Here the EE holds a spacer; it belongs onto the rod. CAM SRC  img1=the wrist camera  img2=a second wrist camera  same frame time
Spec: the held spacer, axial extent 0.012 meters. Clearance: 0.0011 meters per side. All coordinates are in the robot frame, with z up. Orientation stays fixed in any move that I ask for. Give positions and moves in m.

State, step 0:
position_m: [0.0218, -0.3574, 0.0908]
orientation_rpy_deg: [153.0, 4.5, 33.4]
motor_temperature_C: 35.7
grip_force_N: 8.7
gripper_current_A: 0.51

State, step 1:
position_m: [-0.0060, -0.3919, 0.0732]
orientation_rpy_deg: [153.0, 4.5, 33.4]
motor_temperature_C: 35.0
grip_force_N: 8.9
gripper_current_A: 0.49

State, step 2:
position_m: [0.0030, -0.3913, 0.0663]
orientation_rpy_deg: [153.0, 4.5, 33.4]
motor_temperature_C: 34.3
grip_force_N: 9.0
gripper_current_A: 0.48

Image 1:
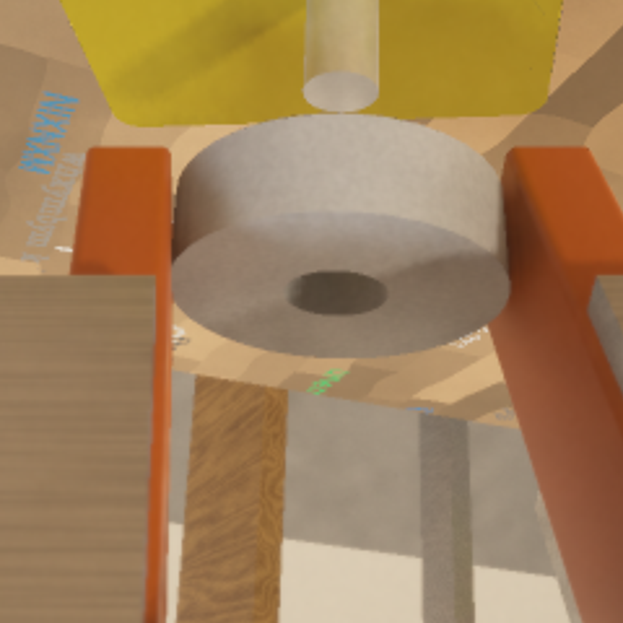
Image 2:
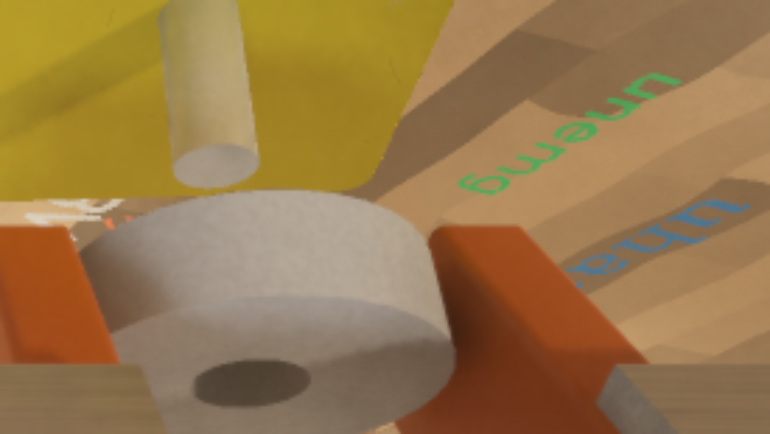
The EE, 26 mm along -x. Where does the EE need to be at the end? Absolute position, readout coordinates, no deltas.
[-0.0230, -0.3913, 0.0663]
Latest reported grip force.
9.0 N
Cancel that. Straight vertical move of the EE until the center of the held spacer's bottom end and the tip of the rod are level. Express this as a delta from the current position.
[0.0000, 0.0000, -0.0174]
